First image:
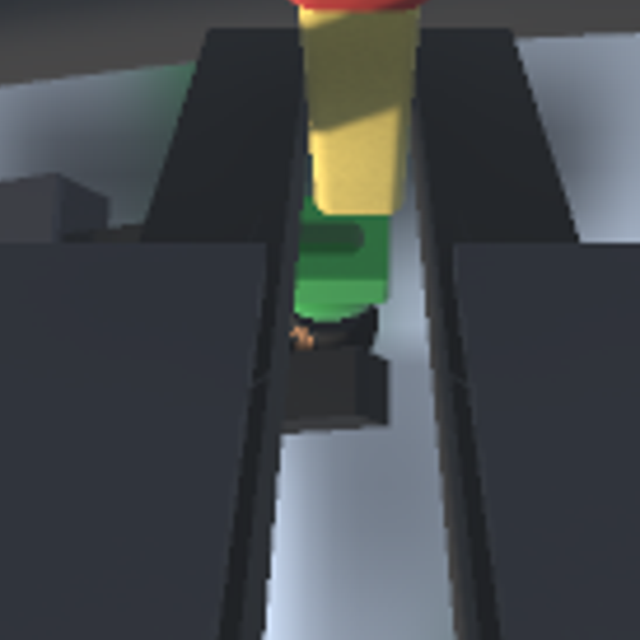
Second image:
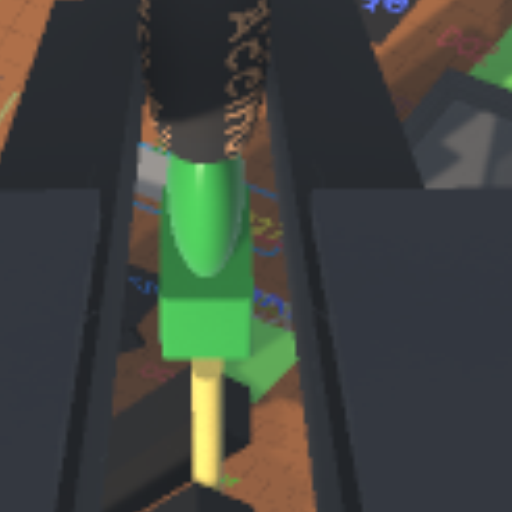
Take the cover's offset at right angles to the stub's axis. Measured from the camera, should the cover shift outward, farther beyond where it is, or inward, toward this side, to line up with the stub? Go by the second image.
Outward

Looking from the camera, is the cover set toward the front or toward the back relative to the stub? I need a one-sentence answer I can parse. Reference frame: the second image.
It is set toward the front.
